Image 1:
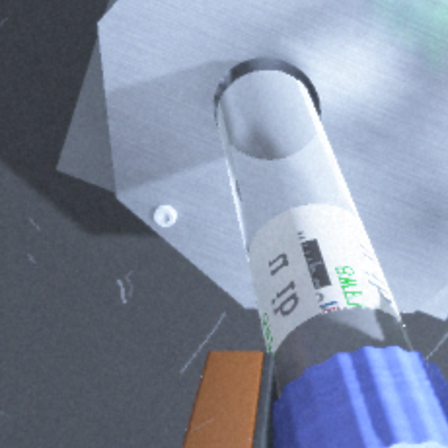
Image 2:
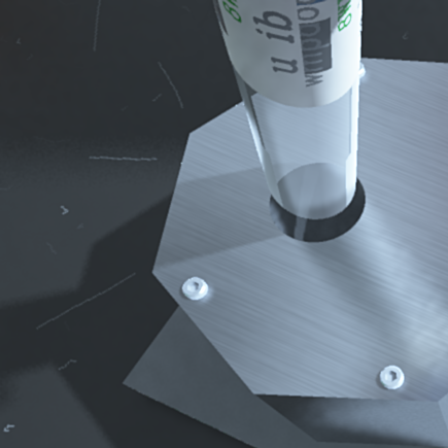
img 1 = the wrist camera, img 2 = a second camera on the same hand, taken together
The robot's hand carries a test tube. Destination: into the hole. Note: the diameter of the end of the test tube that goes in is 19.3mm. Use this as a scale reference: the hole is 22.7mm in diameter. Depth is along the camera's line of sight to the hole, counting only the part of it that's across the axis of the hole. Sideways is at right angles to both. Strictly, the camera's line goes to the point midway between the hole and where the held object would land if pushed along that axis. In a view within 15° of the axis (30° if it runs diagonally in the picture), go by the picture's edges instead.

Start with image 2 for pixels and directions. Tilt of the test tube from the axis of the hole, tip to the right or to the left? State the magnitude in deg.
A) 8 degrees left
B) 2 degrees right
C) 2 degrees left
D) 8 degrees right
A
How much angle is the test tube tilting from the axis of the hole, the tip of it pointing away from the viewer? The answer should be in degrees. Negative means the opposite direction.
18
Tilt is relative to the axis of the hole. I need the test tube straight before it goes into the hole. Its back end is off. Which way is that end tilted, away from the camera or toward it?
Toward the camera.
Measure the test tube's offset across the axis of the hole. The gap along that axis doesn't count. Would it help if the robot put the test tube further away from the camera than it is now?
No
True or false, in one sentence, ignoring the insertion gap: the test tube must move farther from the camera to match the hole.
False, it must not move farther from the camera.
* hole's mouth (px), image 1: [267, 109]
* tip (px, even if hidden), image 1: [264, 110]
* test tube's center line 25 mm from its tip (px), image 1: [285, 180]
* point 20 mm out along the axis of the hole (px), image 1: [254, 145]
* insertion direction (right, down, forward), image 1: [0.03, -0.39, 0.92]
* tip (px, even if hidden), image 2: [312, 180]
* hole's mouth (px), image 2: [317, 201]
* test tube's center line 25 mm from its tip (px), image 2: [304, 120]
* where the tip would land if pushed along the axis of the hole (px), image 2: [319, 195]
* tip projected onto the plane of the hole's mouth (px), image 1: [267, 101]
